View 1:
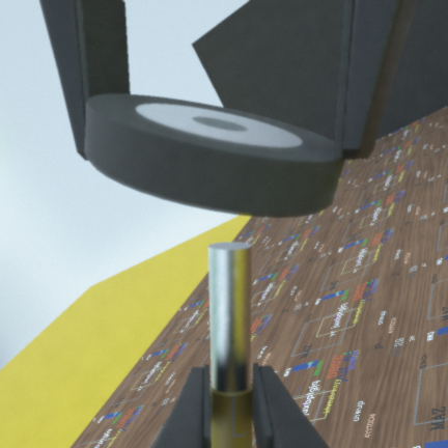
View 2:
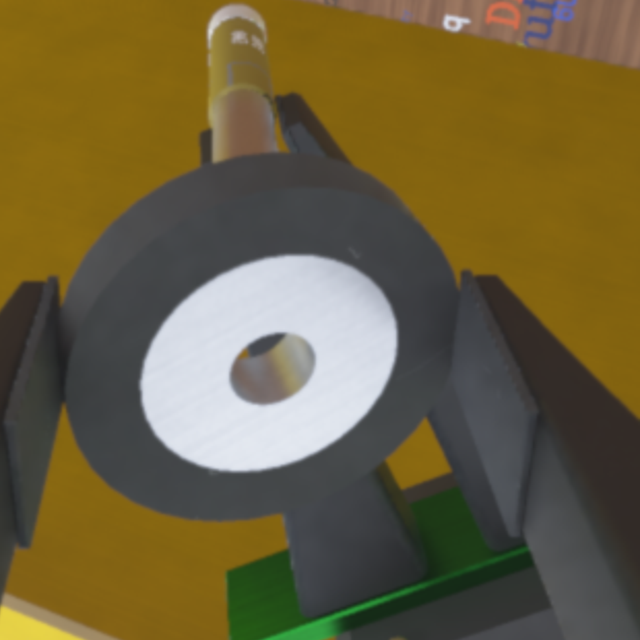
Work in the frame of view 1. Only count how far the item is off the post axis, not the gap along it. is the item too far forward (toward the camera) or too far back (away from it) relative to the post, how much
too far forward, 7.8 mm
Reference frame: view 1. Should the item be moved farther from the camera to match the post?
Yes
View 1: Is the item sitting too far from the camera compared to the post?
No
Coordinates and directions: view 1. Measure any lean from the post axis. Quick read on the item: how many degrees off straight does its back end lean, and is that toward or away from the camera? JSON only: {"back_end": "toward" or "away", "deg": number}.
{"back_end": "toward", "deg": 10}
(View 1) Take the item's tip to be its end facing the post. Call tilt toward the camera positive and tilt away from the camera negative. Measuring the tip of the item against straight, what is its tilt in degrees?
-10°
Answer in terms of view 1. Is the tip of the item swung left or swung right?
It's swung left.
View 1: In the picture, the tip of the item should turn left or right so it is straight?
right
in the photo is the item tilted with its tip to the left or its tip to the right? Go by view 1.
left
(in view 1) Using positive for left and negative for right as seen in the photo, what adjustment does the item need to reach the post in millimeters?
-3.5 mm
